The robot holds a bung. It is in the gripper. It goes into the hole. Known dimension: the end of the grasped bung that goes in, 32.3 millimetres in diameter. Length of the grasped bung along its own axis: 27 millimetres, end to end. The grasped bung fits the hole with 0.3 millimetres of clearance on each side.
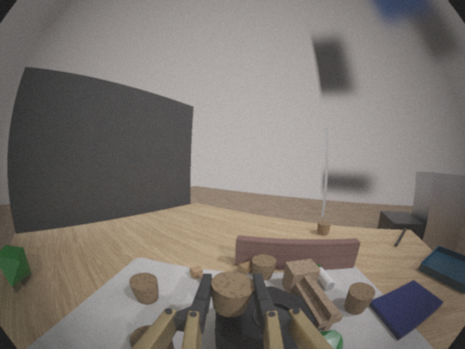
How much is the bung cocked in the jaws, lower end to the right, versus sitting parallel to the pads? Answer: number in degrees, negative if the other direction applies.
-7.2
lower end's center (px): (229, 305)
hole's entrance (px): (274, 314)
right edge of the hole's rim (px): (292, 315)
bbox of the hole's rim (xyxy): [255, 302, 292, 328]
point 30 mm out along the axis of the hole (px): (279, 291)
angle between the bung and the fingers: 87.1 deg
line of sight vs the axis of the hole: 41.5 deg
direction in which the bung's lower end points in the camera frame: [-0.12, 0.99, 0.05]
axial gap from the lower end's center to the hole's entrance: 8.8 mm
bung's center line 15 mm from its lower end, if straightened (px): (229, 293)
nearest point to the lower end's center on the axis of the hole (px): (275, 308)
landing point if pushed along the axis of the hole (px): (229, 311)
